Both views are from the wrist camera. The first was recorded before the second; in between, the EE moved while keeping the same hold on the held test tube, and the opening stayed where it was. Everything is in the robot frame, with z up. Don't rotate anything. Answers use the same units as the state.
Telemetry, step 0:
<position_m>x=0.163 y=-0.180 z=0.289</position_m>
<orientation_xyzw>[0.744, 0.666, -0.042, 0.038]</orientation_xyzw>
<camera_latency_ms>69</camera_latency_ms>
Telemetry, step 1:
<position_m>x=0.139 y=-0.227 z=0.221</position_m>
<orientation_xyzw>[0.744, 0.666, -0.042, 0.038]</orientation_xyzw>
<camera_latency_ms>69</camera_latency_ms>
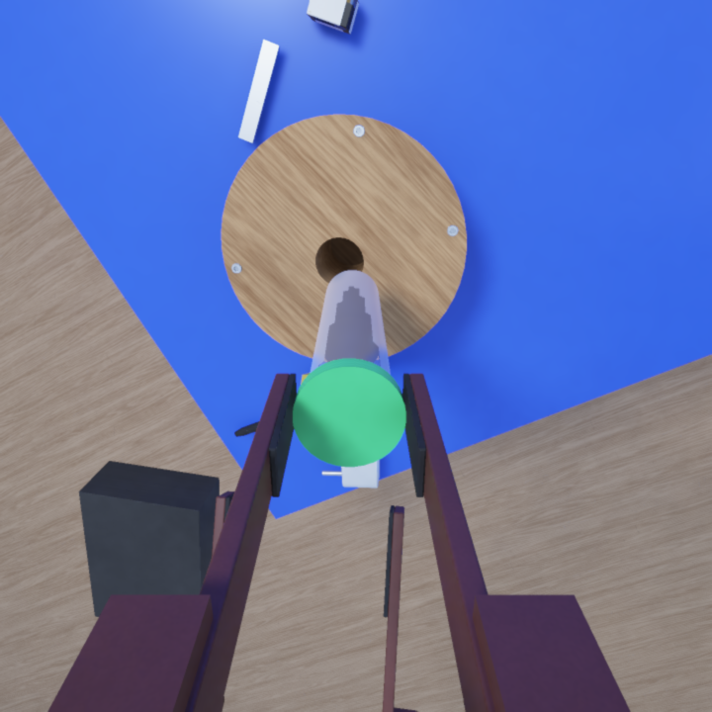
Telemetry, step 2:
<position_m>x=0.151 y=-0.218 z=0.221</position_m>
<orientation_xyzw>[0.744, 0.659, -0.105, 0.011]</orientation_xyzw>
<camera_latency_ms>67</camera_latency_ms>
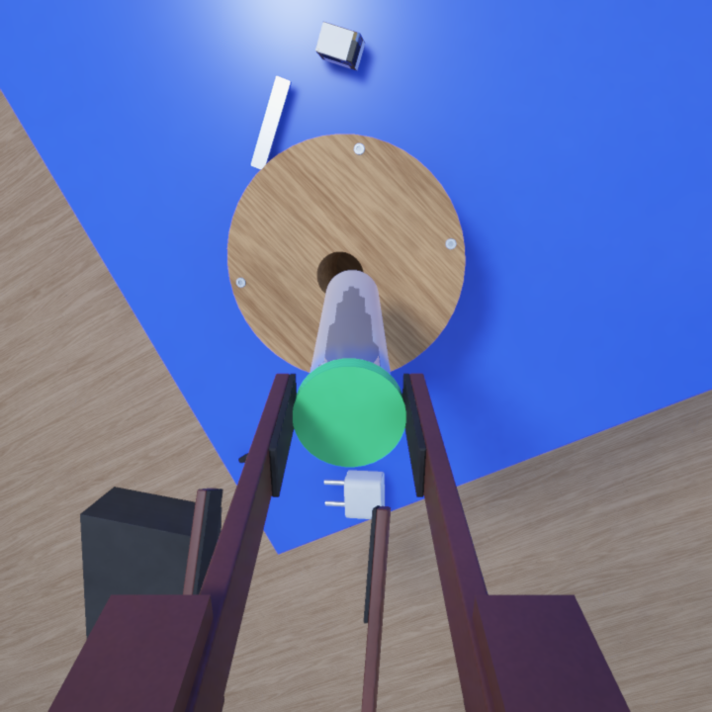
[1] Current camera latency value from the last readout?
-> 67 ms
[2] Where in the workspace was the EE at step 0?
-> x=0.163 y=-0.180 z=0.289
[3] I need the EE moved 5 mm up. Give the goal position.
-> x=0.151 y=-0.218 z=0.226
